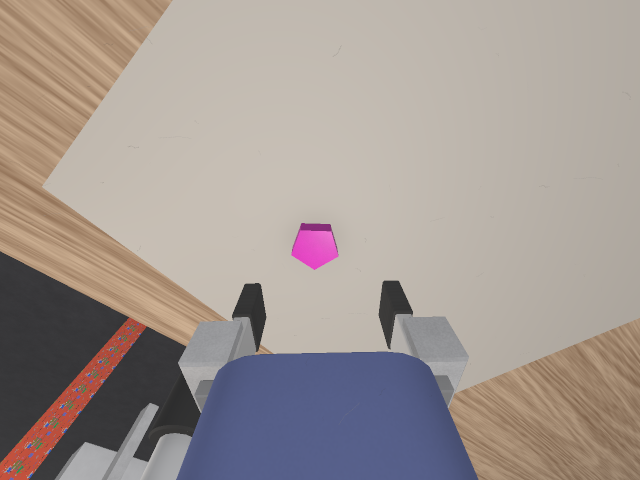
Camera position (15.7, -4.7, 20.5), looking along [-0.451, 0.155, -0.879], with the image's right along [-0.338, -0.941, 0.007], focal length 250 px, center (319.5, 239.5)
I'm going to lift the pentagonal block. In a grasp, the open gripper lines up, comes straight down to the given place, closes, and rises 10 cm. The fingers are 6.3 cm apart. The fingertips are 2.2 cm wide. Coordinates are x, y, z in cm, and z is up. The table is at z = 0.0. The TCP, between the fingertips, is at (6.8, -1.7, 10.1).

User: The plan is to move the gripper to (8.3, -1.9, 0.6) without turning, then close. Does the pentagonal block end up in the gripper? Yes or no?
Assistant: No

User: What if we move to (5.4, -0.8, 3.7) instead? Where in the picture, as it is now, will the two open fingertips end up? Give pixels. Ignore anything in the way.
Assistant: (276, 261) and (355, 259)

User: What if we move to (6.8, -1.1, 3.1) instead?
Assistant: (273, 242) and (353, 241)

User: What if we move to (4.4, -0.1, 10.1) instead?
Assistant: (258, 337) and (363, 335)

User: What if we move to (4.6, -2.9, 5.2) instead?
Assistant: (303, 273) and (388, 271)

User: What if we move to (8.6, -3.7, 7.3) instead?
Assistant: (290, 239) and (395, 237)

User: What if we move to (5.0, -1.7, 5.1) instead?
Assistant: (287, 273) and (371, 272)

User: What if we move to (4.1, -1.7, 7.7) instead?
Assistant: (288, 306) and (382, 304)

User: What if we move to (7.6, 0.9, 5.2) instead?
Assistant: (238, 256) and (326, 254)
